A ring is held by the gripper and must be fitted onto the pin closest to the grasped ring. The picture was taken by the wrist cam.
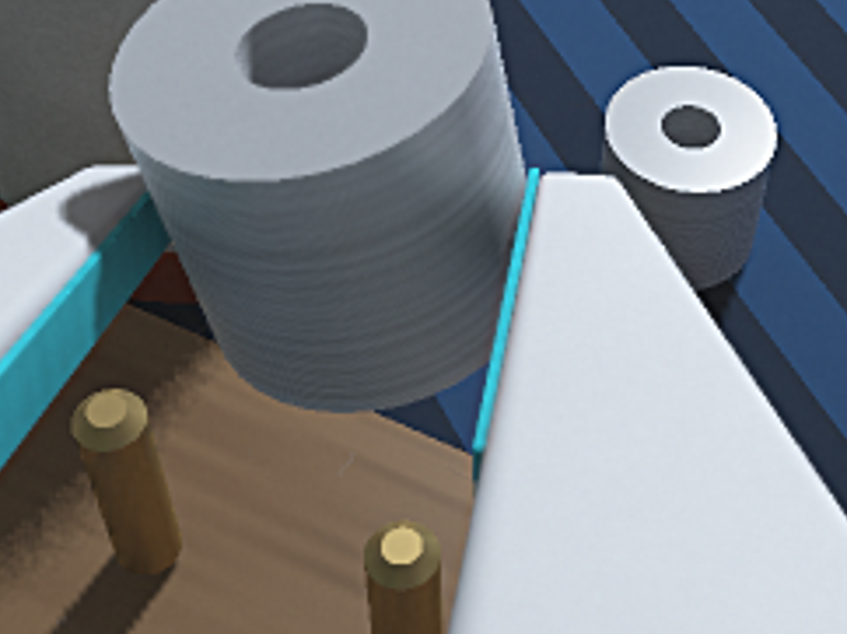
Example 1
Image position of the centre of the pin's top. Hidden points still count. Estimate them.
(401, 546)
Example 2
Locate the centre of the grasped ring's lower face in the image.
(378, 282)
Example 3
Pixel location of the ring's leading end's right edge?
(541, 252)
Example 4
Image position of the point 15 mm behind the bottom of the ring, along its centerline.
(325, 120)
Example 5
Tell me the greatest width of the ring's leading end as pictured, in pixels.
335
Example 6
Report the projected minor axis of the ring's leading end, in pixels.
236
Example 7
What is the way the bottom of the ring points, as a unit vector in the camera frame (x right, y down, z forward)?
[0.10, 0.69, 0.72]
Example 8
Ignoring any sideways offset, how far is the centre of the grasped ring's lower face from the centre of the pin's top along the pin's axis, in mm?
39 mm
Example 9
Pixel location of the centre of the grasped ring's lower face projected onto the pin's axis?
(385, 269)
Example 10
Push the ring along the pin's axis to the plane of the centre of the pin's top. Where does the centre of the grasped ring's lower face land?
(396, 557)
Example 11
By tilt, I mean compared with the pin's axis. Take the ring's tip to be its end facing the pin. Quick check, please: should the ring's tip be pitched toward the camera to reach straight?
No
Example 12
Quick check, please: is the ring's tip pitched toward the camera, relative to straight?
Yes
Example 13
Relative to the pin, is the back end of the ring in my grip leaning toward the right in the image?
No
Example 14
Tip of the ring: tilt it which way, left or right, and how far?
10° to the left
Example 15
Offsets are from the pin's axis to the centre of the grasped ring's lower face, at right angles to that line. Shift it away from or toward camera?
Away
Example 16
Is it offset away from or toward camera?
Toward
